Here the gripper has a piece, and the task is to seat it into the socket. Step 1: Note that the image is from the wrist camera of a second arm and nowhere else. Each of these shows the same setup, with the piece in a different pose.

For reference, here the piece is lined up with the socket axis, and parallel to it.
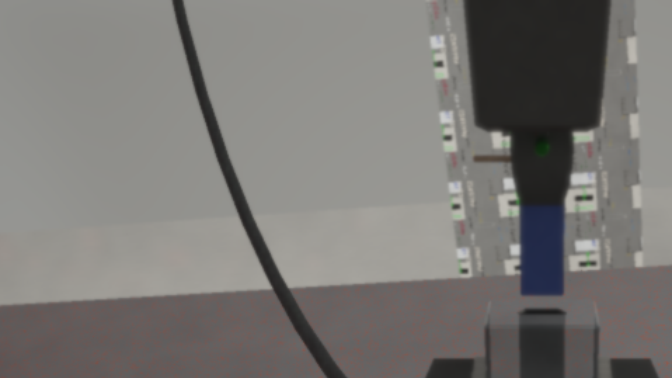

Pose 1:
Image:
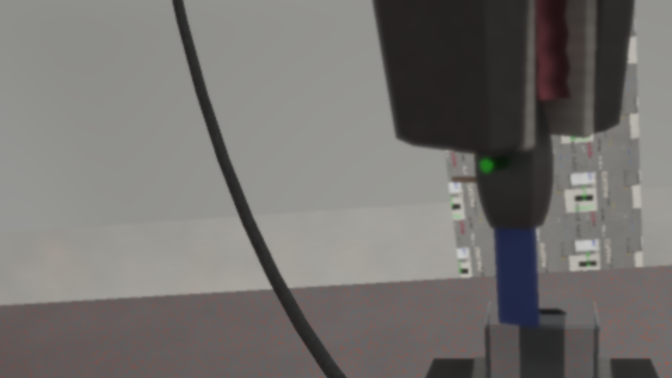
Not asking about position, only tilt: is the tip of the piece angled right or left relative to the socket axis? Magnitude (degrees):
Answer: Right, 2°
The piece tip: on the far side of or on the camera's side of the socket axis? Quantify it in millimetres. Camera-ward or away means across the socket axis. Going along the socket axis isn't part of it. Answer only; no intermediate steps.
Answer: Camera's side, 8 mm

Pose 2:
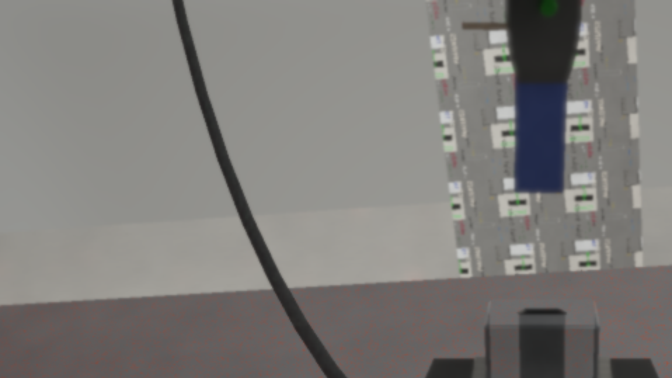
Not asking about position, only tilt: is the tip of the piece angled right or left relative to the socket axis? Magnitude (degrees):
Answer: Left, 1°
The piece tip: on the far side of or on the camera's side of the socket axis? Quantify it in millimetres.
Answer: Camera's side, 8 mm

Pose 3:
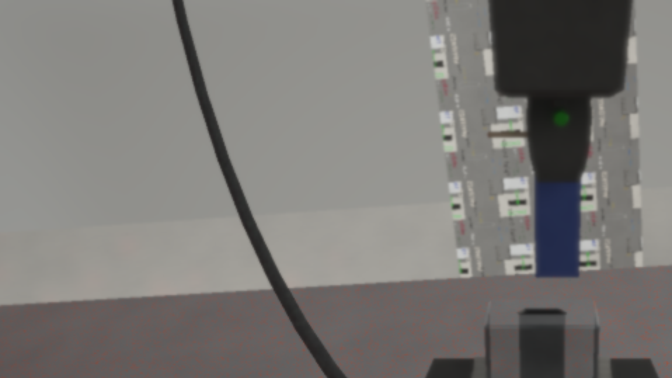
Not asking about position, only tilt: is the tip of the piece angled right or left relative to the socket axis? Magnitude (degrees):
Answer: 0°
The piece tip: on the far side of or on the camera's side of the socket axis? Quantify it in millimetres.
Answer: Camera's side, 2 mm

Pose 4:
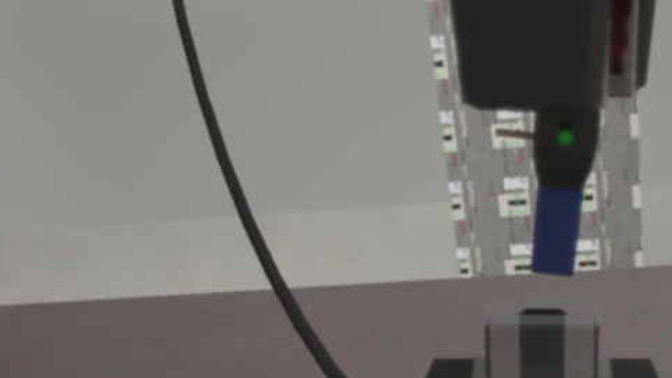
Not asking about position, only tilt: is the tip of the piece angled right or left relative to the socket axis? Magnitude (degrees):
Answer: Left, 5°
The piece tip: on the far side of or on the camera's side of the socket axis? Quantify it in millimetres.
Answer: 0 mm

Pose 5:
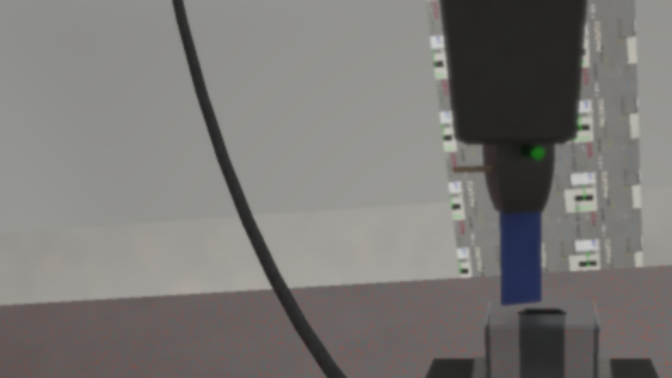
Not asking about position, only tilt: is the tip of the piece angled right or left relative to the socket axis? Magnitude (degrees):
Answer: 0°
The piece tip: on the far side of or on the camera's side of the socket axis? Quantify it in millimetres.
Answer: 0 mm

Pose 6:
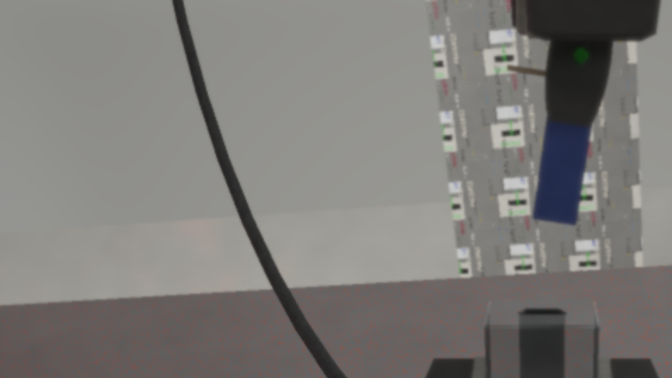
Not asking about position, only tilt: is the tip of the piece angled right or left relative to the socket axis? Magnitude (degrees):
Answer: Left, 8°
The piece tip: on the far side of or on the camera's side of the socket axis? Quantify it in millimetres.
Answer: Far side, 1 mm

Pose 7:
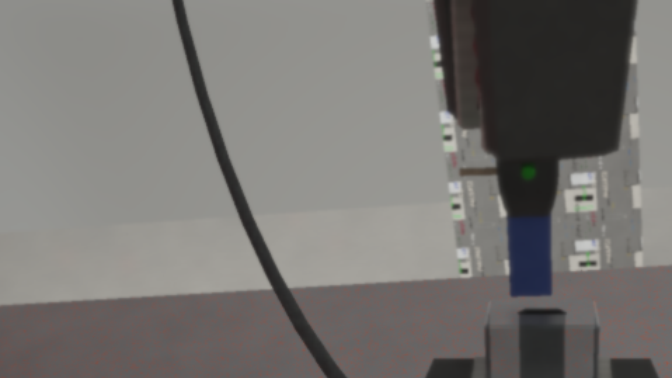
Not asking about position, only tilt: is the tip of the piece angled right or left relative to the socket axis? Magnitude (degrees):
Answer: Right, 1°
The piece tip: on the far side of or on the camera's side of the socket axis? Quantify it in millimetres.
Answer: Far side, 3 mm
